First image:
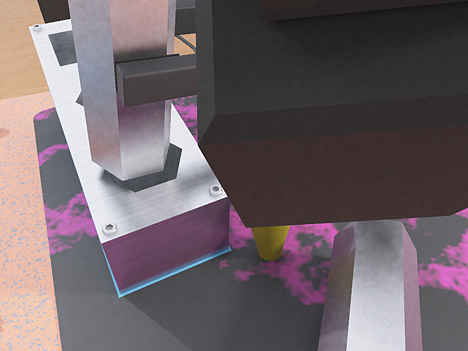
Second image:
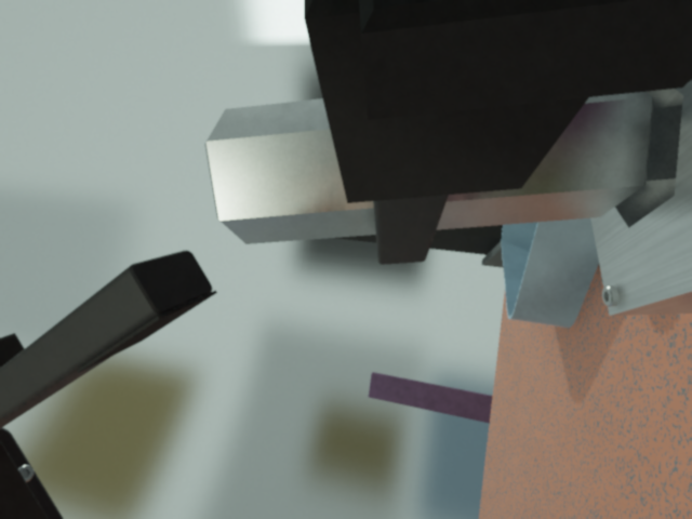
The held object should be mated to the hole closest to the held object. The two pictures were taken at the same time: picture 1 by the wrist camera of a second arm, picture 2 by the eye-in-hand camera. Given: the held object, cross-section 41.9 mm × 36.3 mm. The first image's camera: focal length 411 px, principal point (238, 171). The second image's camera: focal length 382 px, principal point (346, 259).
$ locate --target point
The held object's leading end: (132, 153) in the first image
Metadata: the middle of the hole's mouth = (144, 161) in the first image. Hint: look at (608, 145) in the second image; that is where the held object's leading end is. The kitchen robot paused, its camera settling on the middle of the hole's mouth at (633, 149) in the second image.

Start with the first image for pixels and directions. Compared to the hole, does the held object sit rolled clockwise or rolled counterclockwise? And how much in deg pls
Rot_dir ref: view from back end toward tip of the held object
0°

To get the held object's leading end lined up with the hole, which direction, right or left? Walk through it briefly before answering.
Tip at (132, 153), hole at (144, 161)
Gap along the axis ≈ 3.8 mm
Pushed straight in, it lands at (133, 158)
Its miss has a component of 9.8 px left
Scale that way ≈ 1.91 px/mm
Offset = 9.8 / 1.91 = 5.1 mm
Answer: right

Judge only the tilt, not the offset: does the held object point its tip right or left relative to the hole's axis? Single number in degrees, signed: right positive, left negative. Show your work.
Tip at (132, 153)
50 mm back along its center line: (128, 73)
If it were straight, that would be at (114, 73)
The difference has a component of 13.5 px right
At about 2.32 px/mm, that's 13.5 / 2.32 = 5.8 mm
Its back end leans asin(5.8 / 50) = 7° that way, so its tip points left
Answer: -7

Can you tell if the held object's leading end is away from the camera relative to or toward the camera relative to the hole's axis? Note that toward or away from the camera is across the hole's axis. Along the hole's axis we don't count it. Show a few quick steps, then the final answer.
The first image: tip at (132, 153), hole at (144, 161)
The second image: tip at (608, 145), hole at (633, 149)
Let g be the gap along the axis, d the offset away from the first image's camera, and s the offset to the right in the first image
s ≈ -5.2 mm
In the first image it looks 5.3 mm out along the axis: 0.71 g + 0.71 d + 0.01 s = 5.3
In the second image it looks -1.8 mm across the axis (down is positive): -0.95 d - 0.32 s = -1.8
Solving: g = 3.9 mm, d = 3.6 mm
Answer: away

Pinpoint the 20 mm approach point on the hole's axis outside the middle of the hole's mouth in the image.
(138, 133)

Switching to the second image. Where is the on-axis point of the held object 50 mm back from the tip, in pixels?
(433, 161)

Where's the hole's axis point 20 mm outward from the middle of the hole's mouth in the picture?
(554, 157)

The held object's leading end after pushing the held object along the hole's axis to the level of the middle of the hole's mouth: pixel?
(622, 143)

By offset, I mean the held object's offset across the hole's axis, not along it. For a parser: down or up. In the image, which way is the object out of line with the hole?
up

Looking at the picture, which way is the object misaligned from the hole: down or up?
Up
